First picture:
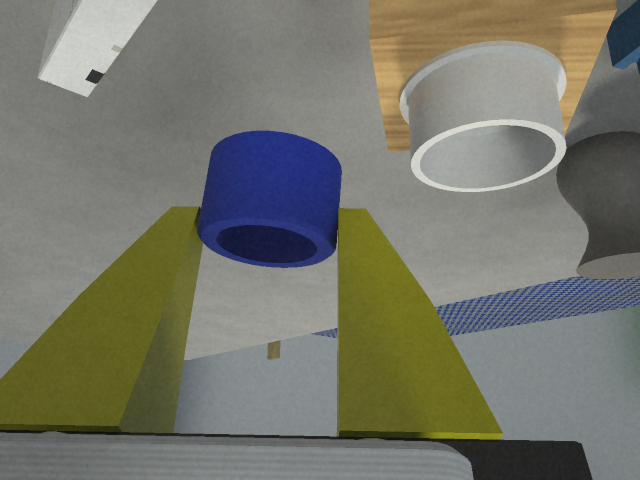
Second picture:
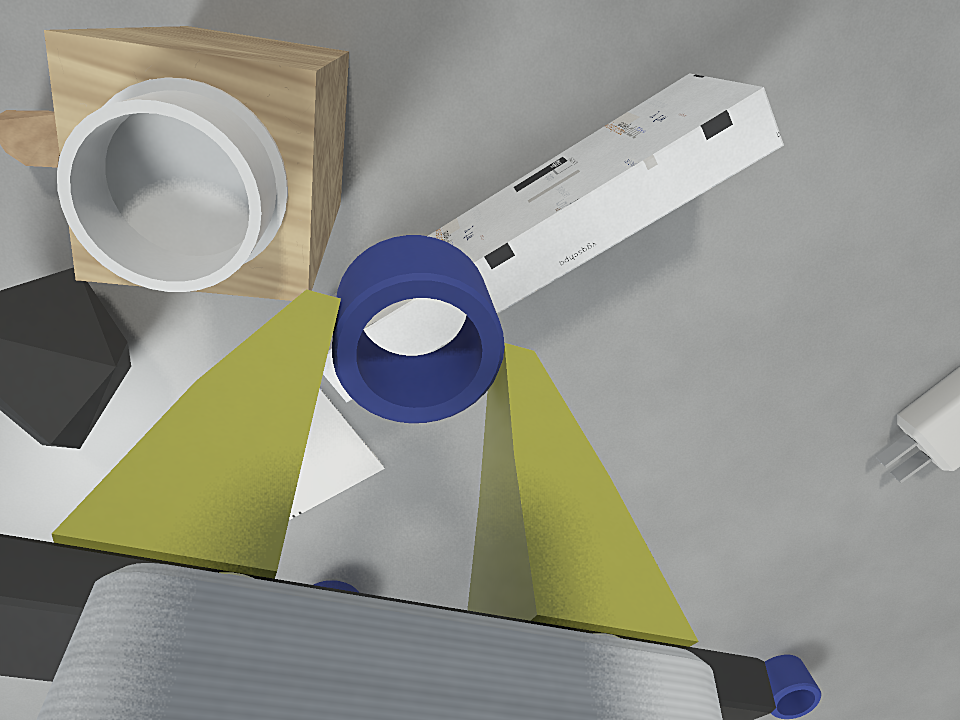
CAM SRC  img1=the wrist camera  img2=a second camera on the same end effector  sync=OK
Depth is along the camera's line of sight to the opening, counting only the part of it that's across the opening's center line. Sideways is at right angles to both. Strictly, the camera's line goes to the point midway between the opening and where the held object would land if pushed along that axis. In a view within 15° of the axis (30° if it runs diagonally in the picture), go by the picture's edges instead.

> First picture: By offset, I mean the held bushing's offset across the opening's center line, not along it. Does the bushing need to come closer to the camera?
No.

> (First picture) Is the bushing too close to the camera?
Yes.

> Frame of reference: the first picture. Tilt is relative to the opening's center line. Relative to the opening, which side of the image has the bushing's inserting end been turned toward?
Right

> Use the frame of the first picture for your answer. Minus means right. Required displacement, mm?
-44.3 mm

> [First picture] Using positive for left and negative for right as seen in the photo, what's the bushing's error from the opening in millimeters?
+44.3 mm

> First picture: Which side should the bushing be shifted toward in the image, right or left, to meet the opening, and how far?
Right, 44.3 mm

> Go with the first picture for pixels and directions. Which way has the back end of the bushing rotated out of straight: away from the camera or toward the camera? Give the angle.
Toward the camera, 2°

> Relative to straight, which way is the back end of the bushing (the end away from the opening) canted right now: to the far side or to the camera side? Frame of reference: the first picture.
Camera side
